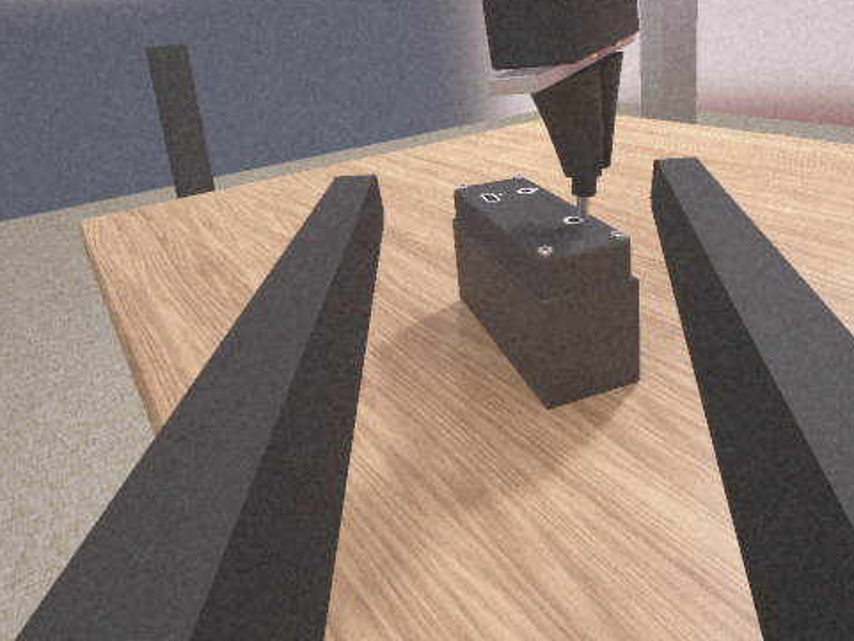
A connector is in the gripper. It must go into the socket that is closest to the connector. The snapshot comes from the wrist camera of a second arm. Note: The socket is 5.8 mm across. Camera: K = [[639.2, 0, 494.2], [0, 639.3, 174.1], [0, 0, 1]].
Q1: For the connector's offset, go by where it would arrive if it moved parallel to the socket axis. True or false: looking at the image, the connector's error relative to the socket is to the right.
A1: True
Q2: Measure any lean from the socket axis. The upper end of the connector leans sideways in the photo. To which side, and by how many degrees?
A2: Right, 6°
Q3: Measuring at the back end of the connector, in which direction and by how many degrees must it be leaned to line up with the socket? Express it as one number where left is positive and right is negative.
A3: +6°
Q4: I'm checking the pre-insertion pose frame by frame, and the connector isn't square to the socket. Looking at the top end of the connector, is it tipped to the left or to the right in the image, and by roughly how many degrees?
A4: To the right, about 6°
